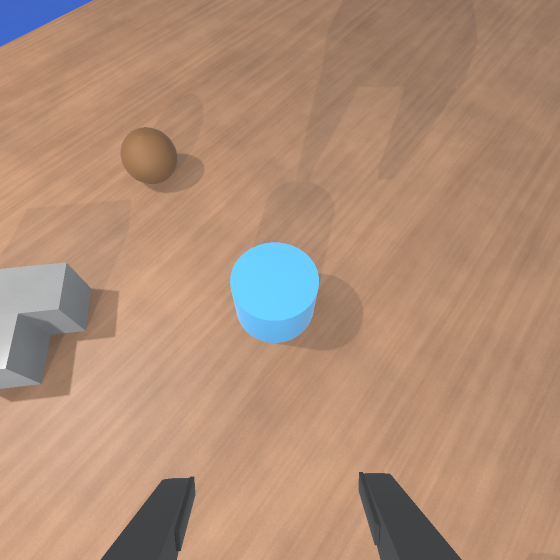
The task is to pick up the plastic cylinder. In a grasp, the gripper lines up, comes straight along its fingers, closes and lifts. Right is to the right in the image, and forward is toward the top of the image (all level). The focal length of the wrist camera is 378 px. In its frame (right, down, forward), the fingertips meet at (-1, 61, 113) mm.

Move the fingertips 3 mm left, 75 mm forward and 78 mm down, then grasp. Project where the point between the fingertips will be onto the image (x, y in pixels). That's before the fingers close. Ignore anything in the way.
(271, 335)

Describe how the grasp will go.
A finger catches its edge, and pushes it aside.

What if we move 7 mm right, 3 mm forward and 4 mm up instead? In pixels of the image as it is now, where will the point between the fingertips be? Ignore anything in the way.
(299, 472)

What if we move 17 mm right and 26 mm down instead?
(324, 483)

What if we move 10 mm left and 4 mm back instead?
(243, 498)

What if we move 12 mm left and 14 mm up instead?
(233, 482)
